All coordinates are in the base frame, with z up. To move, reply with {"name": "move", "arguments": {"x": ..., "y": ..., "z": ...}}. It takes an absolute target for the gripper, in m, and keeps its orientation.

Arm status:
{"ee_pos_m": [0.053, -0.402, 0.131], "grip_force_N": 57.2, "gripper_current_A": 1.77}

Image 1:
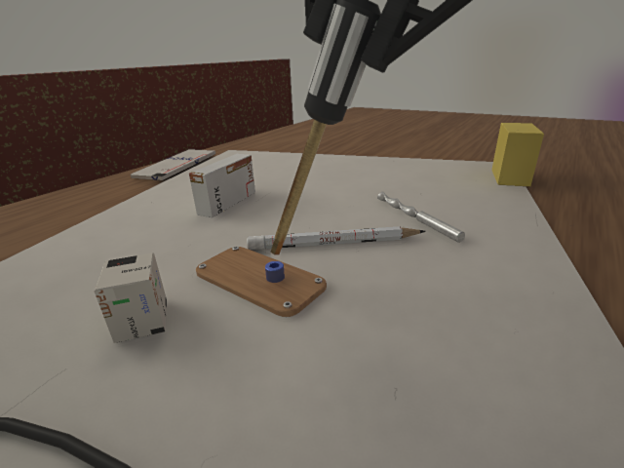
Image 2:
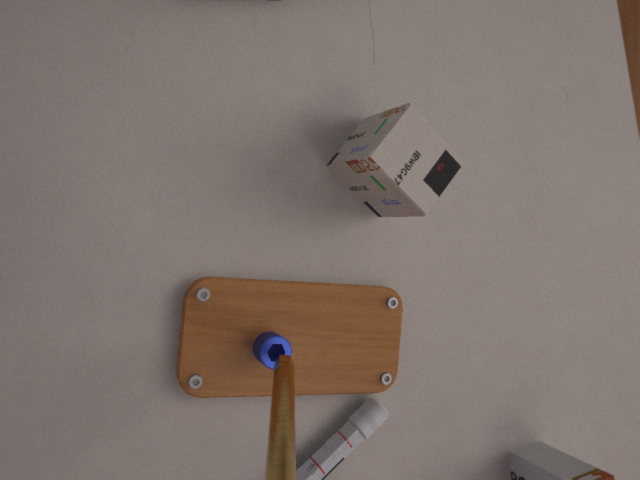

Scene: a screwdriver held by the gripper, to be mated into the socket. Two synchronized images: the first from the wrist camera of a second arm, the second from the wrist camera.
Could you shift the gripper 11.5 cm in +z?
{"name": "move", "arguments": {"x": 0.053, "y": -0.402, "z": 0.246}}
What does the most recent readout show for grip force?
57.2 N
